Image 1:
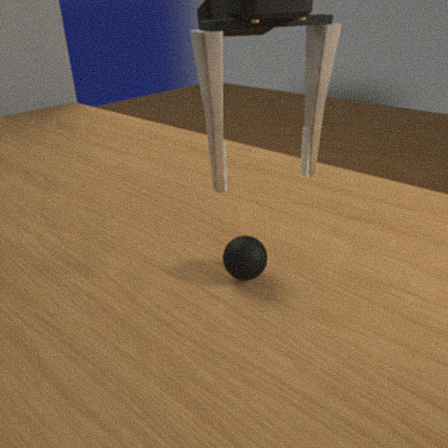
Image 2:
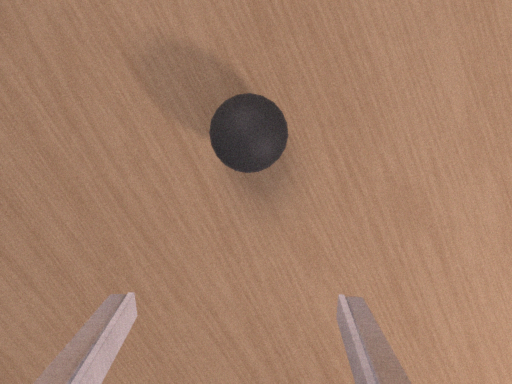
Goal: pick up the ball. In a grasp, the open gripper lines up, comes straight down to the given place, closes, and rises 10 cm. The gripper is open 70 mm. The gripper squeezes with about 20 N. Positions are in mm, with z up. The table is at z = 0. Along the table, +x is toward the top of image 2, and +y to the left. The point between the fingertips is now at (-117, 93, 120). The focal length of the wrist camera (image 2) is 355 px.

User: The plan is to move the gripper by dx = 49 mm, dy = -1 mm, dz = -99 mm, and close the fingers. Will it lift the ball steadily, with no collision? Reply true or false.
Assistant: true
